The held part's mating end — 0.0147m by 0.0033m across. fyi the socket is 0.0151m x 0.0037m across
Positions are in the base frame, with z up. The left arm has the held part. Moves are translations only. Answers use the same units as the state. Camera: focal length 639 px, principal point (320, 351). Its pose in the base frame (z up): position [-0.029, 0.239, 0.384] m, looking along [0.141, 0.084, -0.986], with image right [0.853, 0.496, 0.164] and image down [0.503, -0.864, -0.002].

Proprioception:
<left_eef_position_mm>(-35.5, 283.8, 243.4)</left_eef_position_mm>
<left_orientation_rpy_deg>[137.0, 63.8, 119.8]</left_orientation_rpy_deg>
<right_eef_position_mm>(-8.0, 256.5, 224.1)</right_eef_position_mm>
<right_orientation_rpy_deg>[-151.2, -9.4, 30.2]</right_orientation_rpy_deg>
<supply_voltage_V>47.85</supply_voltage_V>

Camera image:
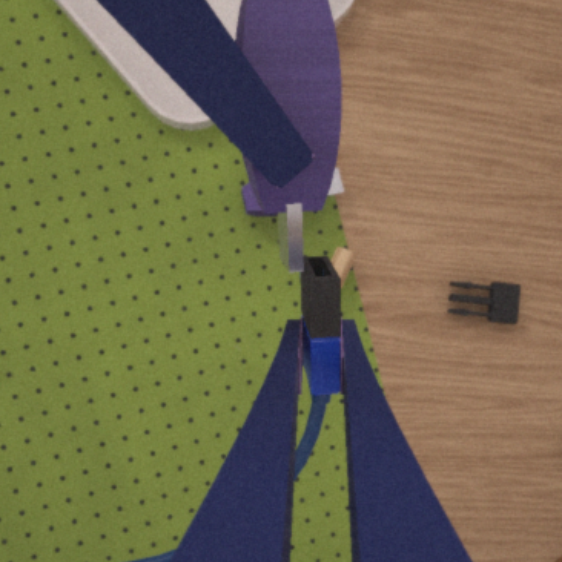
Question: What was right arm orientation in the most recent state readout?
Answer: [-151.2, -9.4, 30.2]
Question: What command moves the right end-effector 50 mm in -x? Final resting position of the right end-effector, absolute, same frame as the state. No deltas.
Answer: (-58.0, 256.5, 224.1)
